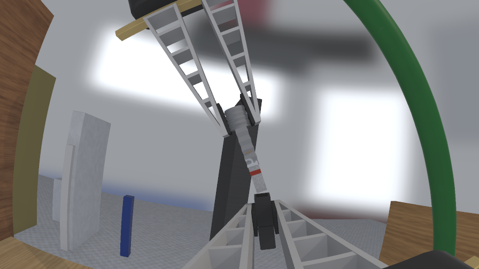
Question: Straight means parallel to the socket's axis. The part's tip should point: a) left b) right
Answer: a
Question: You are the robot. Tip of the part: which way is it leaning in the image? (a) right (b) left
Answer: a
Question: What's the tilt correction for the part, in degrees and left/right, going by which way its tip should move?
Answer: 11° left
